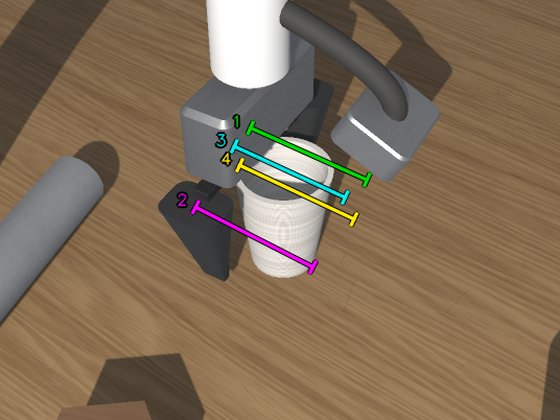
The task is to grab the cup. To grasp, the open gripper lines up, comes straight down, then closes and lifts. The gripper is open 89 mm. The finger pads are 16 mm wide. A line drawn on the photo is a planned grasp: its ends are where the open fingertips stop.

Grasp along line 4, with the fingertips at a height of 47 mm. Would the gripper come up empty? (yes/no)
no
